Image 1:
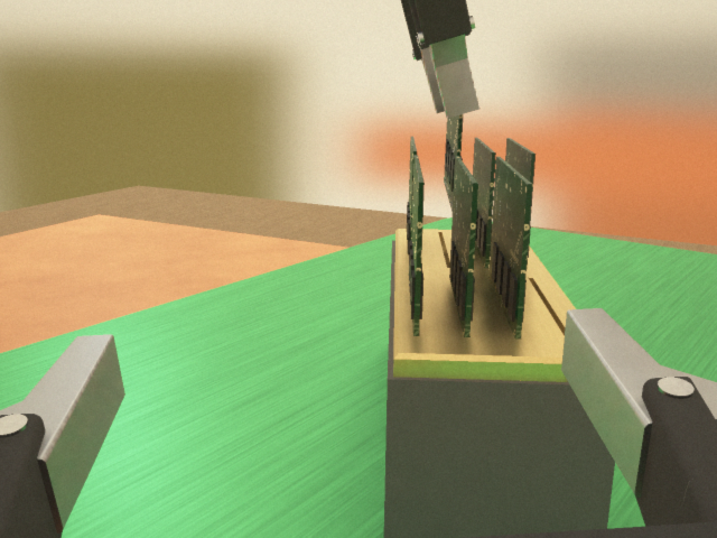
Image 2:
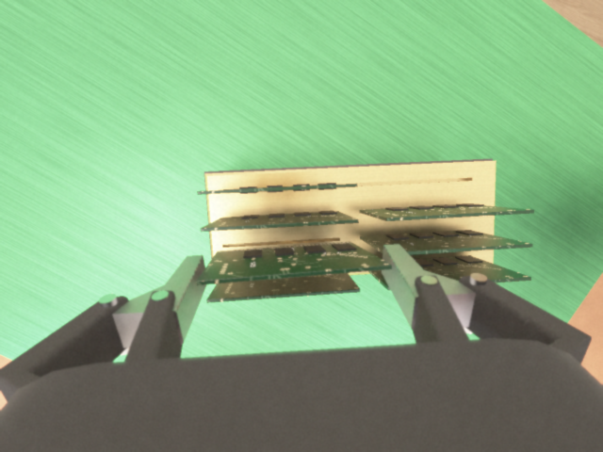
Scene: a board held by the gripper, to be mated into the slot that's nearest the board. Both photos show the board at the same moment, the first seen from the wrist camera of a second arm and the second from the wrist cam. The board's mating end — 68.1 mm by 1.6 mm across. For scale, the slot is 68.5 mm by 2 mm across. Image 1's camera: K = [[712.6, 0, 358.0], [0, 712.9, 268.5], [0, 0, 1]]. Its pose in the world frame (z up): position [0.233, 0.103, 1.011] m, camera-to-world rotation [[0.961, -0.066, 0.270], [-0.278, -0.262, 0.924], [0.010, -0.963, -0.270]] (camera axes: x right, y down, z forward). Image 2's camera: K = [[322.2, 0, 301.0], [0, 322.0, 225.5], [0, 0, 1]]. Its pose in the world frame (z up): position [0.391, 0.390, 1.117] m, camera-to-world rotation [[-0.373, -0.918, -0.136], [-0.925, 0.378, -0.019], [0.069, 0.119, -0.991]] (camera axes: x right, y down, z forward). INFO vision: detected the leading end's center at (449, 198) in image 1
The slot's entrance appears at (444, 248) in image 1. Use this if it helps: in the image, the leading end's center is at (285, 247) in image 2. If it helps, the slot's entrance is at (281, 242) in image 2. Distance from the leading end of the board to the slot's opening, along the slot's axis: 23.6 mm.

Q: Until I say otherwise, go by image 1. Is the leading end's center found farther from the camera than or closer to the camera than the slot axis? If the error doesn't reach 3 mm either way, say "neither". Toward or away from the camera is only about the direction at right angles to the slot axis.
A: neither
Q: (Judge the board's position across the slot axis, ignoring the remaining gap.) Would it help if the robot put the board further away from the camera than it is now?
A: Yes
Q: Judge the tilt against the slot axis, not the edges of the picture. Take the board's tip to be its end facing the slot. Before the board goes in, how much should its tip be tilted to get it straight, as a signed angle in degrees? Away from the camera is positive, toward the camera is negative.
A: -3.6°
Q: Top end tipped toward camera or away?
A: toward
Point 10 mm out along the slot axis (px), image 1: (445, 226)
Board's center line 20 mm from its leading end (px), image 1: (452, 154)
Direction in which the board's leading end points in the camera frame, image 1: [-0.01, 0.94, 0.33]
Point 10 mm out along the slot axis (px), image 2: (281, 245)
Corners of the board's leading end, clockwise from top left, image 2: (219, 250), (347, 241), (347, 244), (220, 253)
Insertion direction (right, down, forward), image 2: [-0.07, -0.12, 0.99]
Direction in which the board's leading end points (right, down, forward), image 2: [-0.13, -0.11, 0.99]
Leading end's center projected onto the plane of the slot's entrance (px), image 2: (284, 240)
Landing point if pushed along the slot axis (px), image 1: (447, 248)
